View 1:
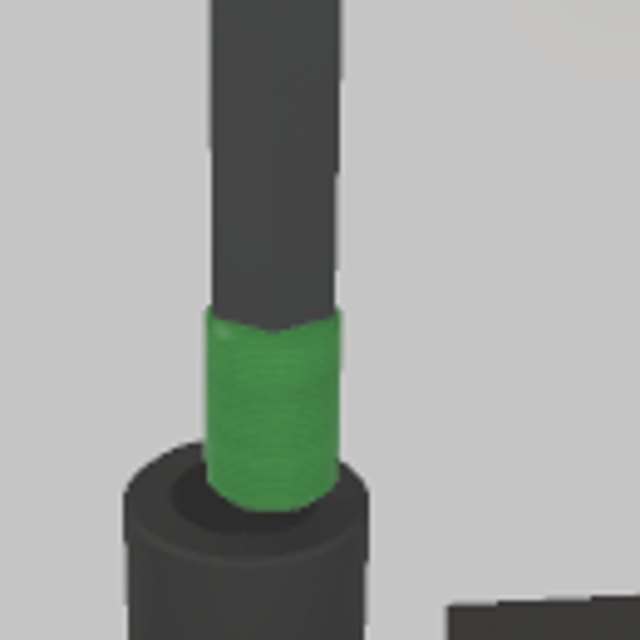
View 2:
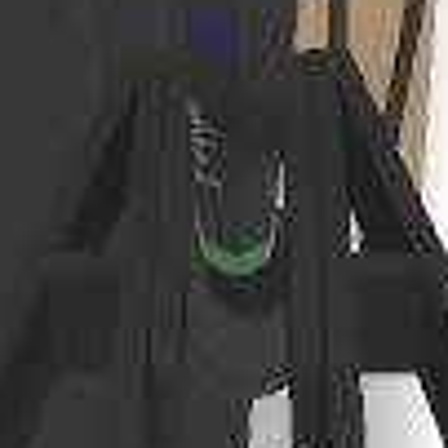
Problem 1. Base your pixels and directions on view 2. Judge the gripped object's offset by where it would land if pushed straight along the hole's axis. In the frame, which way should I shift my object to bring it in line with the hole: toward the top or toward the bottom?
bottom
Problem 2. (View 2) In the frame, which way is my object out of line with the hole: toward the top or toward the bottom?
top
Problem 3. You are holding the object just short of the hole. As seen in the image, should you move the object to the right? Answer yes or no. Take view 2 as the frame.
Yes
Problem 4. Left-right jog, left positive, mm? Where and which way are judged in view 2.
-1.5 mm
